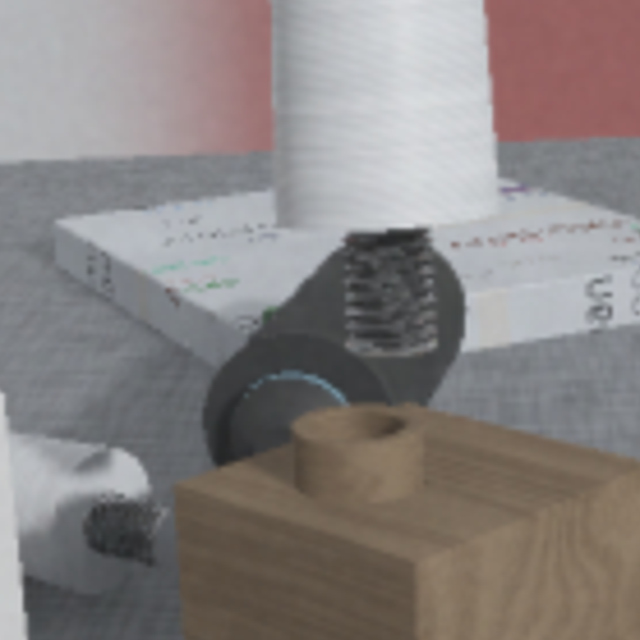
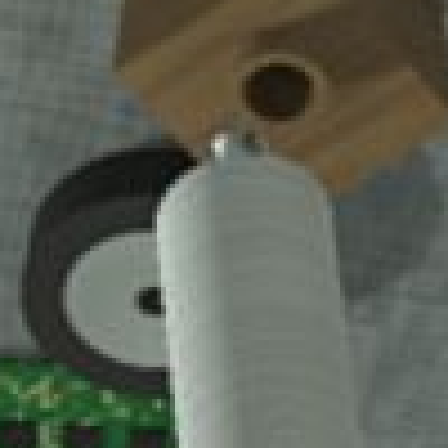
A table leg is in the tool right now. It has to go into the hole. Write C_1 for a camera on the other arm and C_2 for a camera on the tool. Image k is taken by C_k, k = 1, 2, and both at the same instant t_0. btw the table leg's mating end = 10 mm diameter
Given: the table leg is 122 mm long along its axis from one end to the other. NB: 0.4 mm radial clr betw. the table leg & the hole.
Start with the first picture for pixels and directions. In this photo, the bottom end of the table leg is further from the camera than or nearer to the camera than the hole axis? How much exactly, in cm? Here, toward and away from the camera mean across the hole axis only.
0.6 cm nearer

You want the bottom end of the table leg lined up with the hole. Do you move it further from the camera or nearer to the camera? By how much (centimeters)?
0.6 cm further

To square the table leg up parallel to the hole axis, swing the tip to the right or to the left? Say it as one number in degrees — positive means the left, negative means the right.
1.3

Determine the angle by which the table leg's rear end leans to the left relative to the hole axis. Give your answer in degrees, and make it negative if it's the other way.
1.3

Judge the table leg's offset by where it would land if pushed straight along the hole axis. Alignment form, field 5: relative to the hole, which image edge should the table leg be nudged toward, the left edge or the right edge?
Left edge

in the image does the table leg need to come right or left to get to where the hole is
left

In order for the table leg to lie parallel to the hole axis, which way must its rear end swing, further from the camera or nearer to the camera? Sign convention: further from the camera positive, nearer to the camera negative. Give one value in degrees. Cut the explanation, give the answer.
-5.7

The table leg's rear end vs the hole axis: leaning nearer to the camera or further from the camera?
Further
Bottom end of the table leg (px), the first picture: [393, 349]
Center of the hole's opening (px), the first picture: [357, 423]
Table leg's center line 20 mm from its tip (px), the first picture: [383, 163]
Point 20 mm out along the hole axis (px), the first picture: [351, 250]
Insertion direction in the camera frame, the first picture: [0.07, 0.94, 0.32]
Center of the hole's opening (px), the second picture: [279, 93]
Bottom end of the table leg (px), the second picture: [236, 154]
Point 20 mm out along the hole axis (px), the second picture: [279, 183]
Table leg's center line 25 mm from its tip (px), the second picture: [250, 279]
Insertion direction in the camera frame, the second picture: [0.01, -0.46, 0.89]
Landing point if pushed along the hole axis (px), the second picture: [237, 110]
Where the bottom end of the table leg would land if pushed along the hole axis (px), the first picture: [395, 438]
